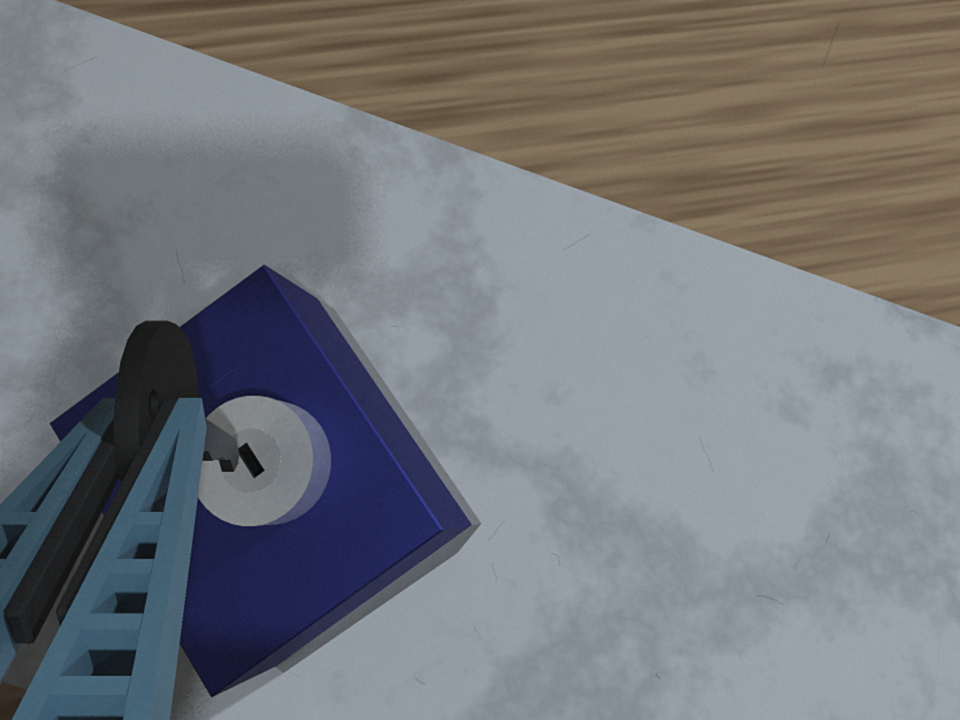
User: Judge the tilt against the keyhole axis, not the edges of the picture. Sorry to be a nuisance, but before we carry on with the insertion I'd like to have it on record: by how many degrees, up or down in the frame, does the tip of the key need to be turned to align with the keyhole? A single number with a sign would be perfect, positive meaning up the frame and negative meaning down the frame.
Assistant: +7°

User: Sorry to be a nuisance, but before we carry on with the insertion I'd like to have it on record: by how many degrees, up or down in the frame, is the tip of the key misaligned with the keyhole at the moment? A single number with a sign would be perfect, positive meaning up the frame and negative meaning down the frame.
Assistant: -7°

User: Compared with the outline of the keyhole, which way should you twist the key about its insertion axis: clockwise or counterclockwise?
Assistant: Twist it counterclockwise.

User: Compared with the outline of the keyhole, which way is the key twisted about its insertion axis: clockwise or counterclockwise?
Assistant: It's twisted clockwise.

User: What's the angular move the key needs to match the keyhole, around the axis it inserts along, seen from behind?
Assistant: 35 degrees counterclockwise

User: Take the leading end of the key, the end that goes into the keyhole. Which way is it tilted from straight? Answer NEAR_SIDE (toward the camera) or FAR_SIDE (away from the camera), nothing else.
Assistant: FAR_SIDE
